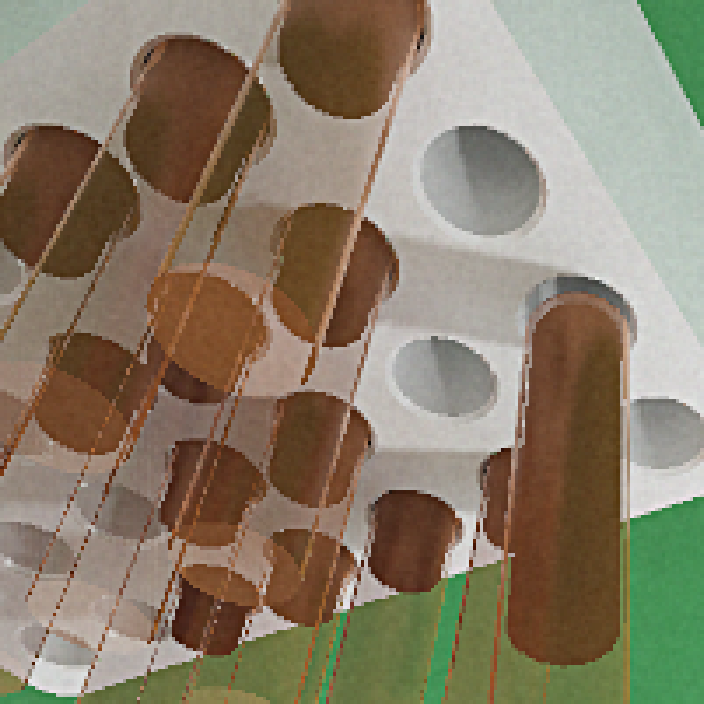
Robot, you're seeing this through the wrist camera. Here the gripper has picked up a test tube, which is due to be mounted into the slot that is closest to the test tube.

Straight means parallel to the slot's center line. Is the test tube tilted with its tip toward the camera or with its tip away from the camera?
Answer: It's tilted 6° with its tip away from the camera.
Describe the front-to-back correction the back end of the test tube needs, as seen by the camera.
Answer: Leaning away from the camera
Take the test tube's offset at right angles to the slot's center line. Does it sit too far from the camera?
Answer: No.
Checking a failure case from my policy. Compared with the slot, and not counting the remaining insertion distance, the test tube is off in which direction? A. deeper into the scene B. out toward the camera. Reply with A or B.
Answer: B
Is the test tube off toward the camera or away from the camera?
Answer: toward the camera
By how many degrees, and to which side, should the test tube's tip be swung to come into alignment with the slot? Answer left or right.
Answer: 3 degrees, right
